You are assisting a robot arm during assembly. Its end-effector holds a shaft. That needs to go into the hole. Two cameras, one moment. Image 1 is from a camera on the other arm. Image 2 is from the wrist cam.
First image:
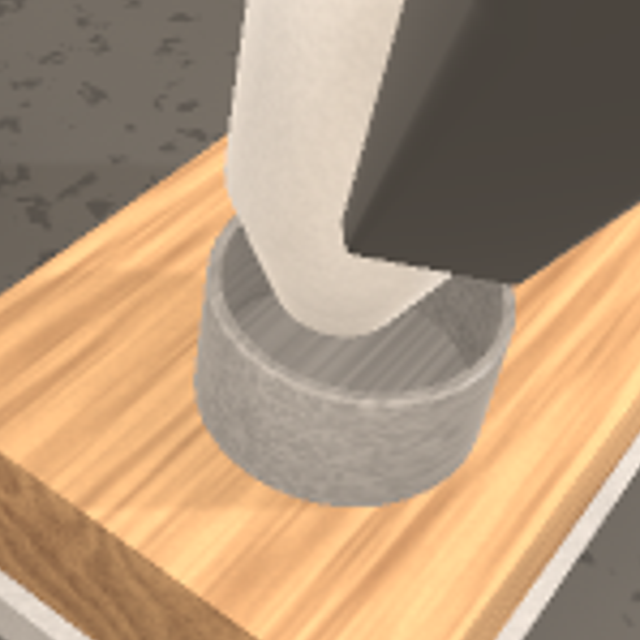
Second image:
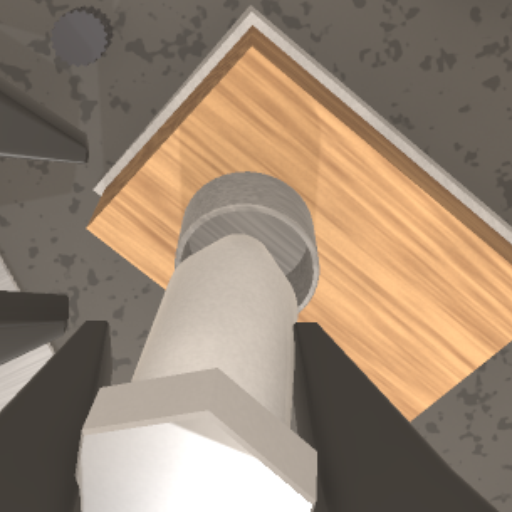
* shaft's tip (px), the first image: (338, 283)
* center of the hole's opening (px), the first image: (364, 281)
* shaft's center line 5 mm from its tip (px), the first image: (346, 252)
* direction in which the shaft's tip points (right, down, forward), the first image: [-0.19, 0.68, 0.71]
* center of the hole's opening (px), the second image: (246, 270)
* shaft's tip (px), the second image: (240, 260)
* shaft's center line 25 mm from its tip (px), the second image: (224, 337)
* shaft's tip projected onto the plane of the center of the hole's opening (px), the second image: (240, 258)
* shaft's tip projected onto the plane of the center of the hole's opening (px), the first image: (337, 289)
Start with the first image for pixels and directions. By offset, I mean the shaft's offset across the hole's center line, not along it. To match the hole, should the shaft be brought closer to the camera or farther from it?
Farther
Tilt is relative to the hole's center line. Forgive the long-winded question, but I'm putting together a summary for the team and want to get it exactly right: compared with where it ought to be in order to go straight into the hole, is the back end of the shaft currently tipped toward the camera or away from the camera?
Toward
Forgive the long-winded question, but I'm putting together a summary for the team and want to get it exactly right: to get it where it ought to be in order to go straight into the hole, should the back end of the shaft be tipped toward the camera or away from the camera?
Away
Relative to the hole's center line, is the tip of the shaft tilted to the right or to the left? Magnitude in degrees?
left, 1.4°
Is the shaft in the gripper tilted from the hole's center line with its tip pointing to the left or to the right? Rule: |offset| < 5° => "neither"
neither
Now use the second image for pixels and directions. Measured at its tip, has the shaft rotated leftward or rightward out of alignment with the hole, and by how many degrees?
Rightward, 5.8°
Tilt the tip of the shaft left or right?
Left
